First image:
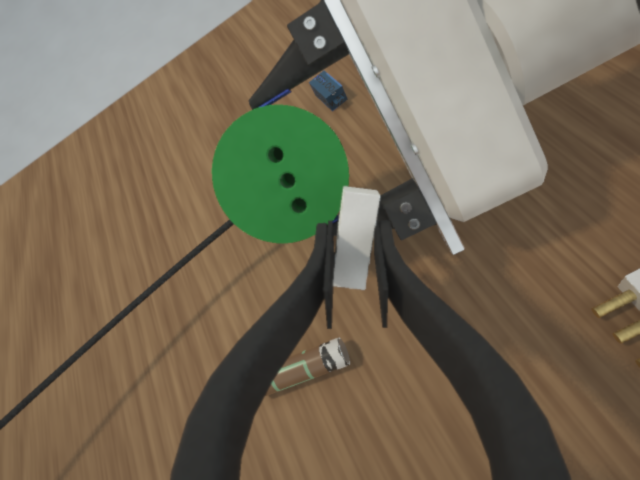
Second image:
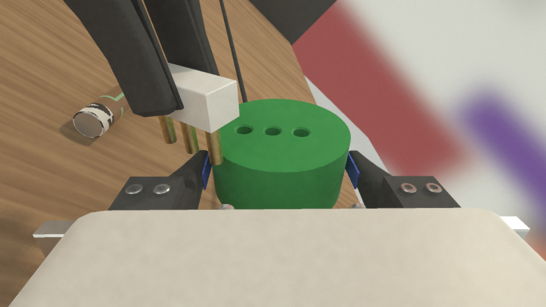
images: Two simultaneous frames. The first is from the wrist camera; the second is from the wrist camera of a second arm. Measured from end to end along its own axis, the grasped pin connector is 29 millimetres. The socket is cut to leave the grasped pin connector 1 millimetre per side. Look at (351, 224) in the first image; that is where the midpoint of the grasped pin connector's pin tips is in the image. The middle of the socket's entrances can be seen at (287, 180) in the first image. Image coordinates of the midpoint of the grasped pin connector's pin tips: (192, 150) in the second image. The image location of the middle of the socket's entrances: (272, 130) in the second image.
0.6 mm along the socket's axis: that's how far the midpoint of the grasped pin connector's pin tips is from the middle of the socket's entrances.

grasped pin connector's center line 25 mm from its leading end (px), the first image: (354, 239)
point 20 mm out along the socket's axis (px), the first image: (281, 186)
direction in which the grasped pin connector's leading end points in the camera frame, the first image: [0.04, -0.26, 0.96]
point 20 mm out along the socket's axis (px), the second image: (273, 85)
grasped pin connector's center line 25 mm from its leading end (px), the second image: (180, 86)
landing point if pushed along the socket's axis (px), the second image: (193, 151)
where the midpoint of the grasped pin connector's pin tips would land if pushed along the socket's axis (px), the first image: (351, 223)

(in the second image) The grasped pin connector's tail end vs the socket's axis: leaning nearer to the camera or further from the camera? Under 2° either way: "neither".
neither

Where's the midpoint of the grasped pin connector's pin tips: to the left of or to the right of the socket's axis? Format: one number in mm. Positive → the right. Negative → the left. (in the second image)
-31.5

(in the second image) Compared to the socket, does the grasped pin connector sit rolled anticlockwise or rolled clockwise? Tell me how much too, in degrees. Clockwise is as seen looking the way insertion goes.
clockwise, 30.7°

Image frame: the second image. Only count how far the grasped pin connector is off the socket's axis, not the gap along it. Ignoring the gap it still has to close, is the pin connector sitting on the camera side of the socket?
Yes

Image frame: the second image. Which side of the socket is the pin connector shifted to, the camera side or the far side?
The camera side, 12.1 mm.

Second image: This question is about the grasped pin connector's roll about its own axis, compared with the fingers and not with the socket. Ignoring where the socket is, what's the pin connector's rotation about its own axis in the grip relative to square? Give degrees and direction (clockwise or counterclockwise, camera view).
10.1° clockwise

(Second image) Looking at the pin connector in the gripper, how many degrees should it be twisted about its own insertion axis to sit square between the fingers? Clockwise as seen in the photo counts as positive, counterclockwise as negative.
-10.1°
